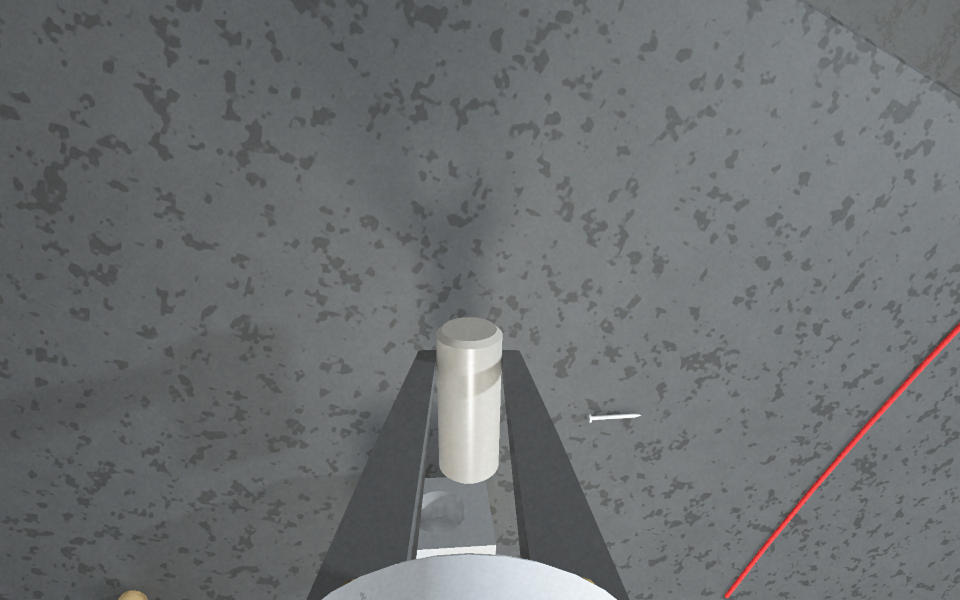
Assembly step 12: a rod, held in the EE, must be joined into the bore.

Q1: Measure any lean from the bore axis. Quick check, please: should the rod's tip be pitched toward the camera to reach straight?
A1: No
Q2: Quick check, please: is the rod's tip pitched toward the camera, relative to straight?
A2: Yes
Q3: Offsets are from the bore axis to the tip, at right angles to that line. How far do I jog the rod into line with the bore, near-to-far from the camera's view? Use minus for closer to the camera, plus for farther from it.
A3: +11.6 mm
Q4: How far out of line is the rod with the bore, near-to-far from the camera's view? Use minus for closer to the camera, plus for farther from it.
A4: -11.6 mm
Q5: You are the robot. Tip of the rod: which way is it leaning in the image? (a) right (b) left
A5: a
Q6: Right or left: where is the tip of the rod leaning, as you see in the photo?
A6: right
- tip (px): (468, 466)
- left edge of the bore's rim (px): (411, 511)
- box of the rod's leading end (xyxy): [444, 450, 493, 483]
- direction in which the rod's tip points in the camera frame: [-0.01, 0.92, 0.38]
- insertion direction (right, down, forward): [-0.04, 0.91, 0.41]
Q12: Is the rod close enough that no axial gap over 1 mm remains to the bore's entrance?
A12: no
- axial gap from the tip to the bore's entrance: 36.5 mm
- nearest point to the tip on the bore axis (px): (439, 446)
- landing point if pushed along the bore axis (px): (465, 533)
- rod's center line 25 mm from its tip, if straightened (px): (471, 414)
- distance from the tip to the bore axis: 16.7 mm
